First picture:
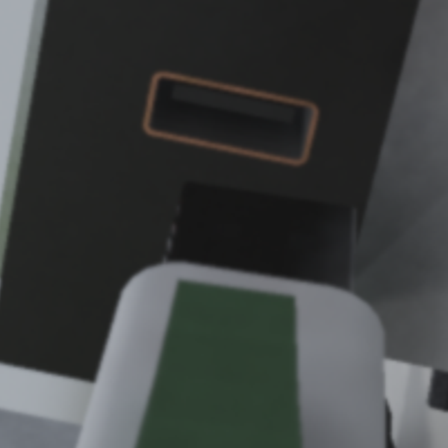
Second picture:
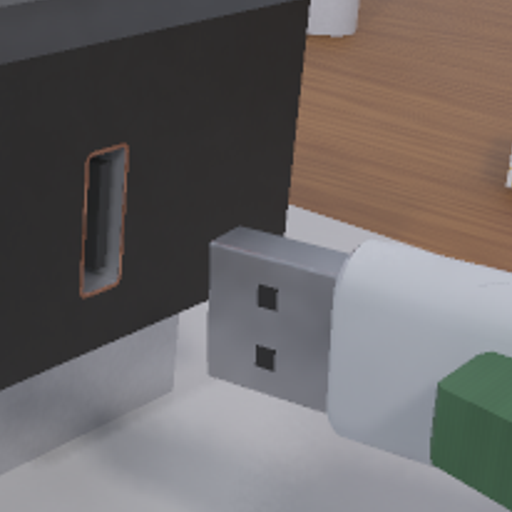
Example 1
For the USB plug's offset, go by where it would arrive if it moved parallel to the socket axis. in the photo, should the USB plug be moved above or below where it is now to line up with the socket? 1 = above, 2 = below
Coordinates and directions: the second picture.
1
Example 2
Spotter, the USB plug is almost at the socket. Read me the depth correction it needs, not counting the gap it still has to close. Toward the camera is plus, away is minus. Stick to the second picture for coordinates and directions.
+2 mm
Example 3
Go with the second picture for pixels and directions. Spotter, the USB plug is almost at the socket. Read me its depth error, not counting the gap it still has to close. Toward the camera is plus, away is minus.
-2 mm
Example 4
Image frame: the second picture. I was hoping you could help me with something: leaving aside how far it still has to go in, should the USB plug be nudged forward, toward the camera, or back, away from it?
forward
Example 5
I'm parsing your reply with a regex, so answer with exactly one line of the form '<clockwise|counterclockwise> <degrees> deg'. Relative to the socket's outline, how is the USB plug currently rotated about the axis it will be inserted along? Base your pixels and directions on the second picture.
counterclockwise 4.2 deg
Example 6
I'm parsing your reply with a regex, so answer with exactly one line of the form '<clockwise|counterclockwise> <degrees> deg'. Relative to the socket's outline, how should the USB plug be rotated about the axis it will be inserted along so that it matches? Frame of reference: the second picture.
clockwise 4.2 deg
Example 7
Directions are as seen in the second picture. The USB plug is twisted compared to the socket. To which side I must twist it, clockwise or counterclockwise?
Clockwise
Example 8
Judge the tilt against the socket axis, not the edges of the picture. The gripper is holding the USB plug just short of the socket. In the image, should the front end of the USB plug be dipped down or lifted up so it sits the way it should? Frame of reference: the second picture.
up
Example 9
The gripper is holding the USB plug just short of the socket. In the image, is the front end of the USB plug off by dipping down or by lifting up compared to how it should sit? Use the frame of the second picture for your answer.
down
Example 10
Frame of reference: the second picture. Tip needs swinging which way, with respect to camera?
Away from the camera.
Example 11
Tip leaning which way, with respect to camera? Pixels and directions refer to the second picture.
Toward the camera.
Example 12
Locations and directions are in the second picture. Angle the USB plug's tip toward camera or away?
away
